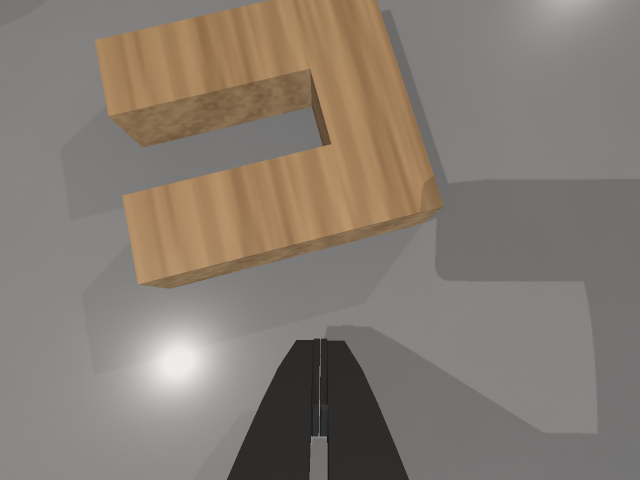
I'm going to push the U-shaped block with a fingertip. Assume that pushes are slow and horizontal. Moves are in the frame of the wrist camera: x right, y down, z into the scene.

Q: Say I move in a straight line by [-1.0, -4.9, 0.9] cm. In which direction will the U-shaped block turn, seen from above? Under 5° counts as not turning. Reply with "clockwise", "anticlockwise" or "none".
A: none

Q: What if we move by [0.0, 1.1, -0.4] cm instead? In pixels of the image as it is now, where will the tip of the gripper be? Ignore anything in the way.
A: [320, 391]

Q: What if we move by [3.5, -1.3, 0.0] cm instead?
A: [431, 311]
